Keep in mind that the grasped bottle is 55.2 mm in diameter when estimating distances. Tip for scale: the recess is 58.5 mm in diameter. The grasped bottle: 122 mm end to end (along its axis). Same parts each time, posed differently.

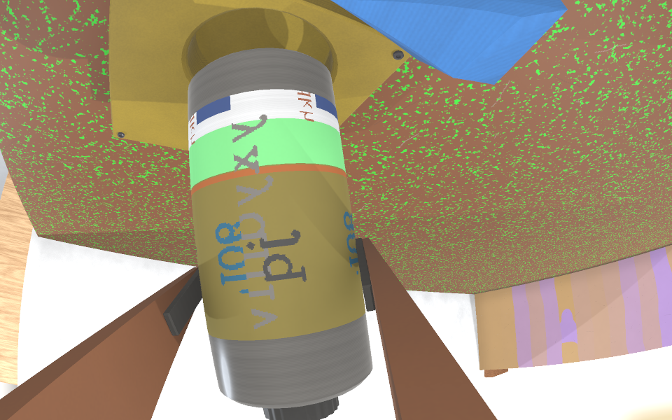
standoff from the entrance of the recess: 7.4 mm

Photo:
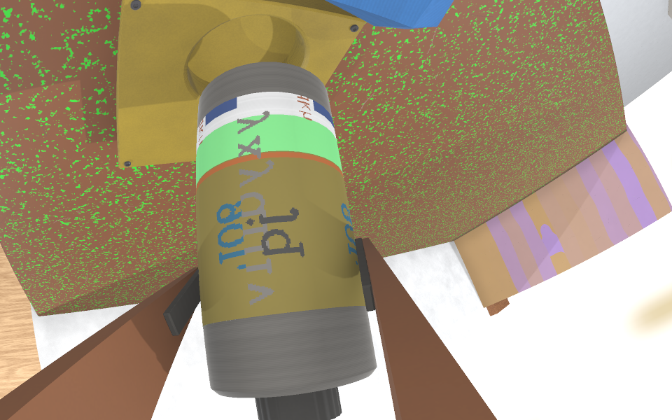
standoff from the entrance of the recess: 28.5 mm

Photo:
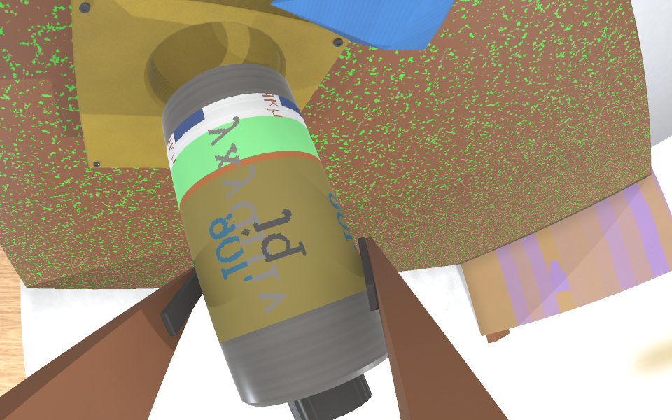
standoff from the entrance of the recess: 15.1 mm

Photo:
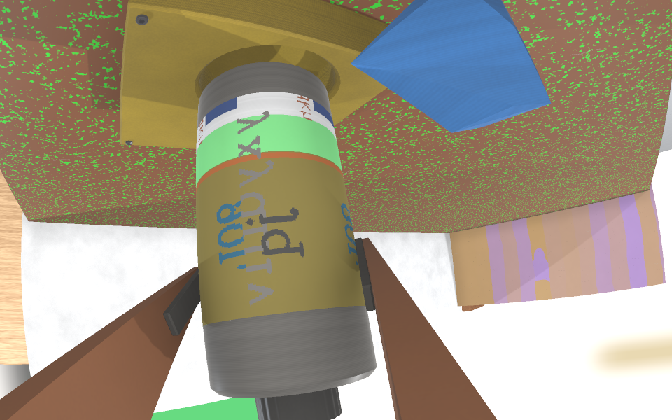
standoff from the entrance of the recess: 6.4 mm

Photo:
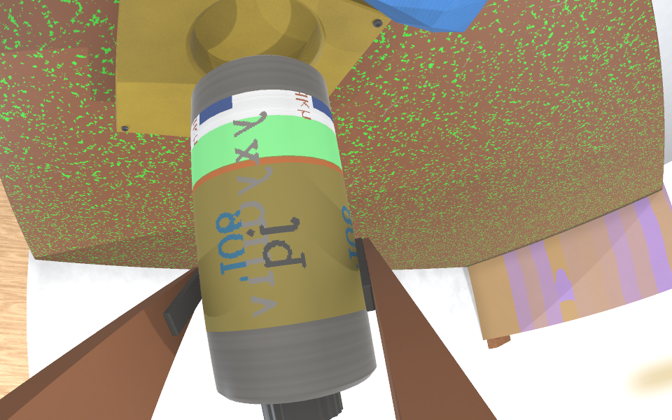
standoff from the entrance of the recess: 25.6 mm
